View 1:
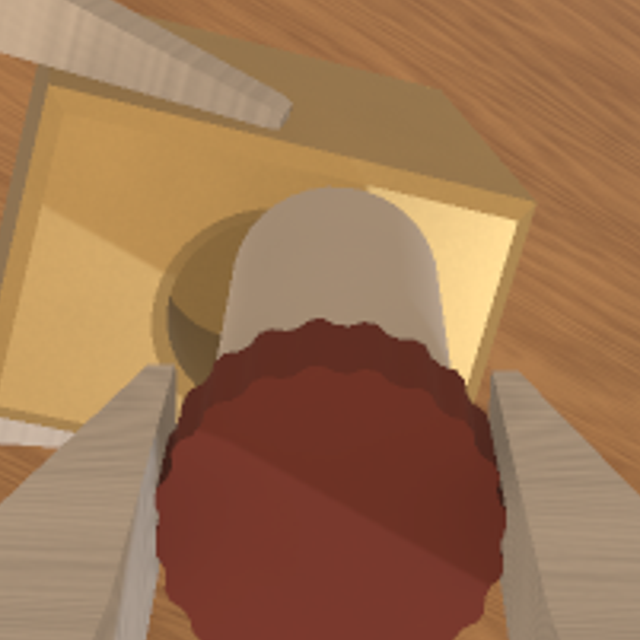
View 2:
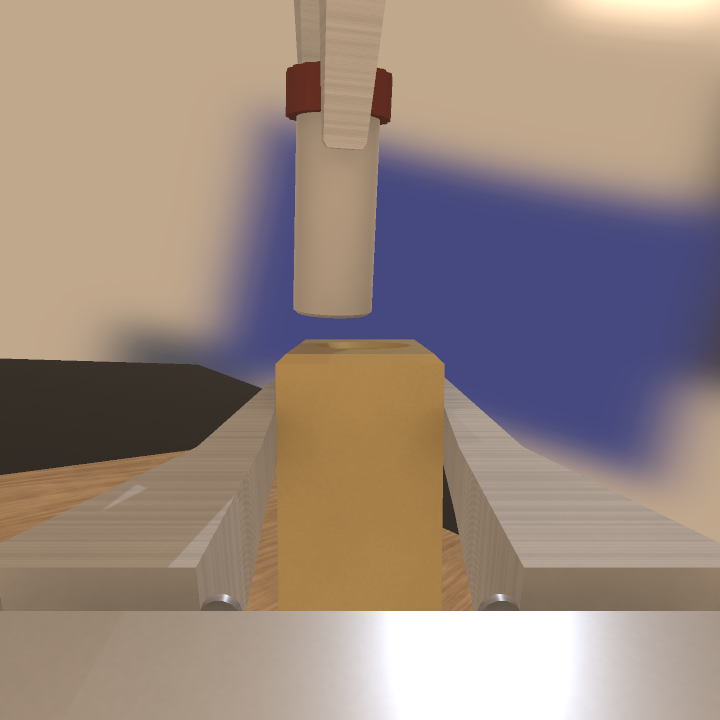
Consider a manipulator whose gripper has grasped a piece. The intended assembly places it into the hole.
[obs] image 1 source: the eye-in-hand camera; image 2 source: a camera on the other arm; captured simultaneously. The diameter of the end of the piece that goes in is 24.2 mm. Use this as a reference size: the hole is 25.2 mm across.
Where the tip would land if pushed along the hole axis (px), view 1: (325, 260)
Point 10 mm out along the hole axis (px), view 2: (362, 312)
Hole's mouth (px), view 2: (362, 345)
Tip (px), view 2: (332, 312)
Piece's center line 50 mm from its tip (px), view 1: (331, 449)

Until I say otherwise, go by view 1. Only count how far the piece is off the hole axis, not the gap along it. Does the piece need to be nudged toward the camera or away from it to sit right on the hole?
Away from it
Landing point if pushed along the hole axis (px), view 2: (332, 344)
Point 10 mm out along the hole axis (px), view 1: (277, 349)
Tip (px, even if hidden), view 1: (335, 284)
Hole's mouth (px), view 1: (269, 322)
